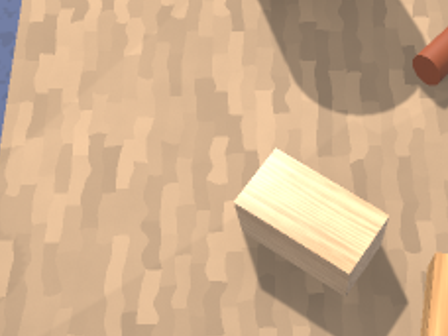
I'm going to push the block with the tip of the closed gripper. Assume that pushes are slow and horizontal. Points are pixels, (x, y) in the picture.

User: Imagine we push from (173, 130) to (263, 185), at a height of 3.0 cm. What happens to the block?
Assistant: It slides along with almost no turn.
